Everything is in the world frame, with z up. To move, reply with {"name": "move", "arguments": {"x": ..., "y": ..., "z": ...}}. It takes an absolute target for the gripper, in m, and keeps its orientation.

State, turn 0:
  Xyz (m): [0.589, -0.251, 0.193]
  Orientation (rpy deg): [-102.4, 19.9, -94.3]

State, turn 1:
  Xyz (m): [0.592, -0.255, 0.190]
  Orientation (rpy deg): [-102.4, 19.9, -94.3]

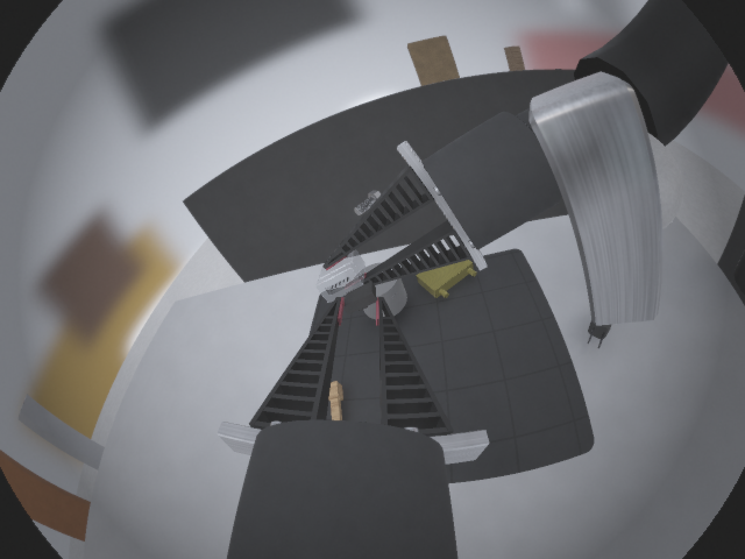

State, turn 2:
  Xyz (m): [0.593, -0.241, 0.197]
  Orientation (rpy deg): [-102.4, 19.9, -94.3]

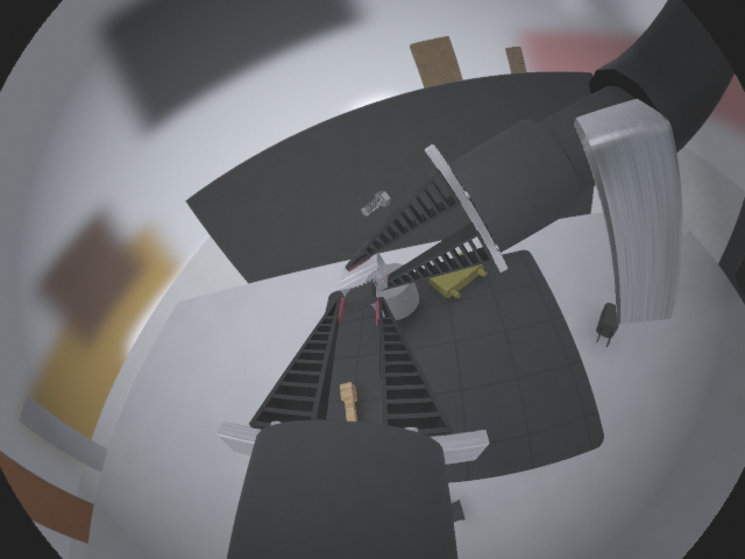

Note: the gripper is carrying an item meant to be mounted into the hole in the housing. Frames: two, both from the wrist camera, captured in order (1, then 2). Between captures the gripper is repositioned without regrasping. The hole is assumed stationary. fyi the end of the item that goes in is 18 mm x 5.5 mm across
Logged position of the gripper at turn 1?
[0.592, -0.255, 0.190]
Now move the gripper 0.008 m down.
{"name": "move", "arguments": {"x": 0.593, "y": -0.241, "z": 0.189}}
